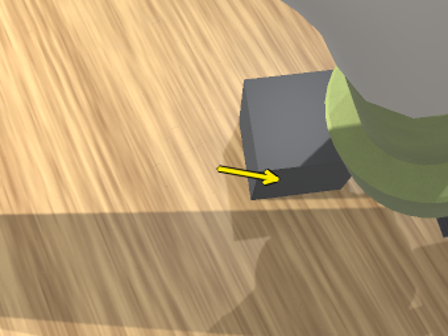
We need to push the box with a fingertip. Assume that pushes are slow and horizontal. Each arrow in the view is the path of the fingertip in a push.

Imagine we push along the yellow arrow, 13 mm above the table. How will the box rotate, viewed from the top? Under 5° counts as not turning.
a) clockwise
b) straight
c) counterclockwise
c
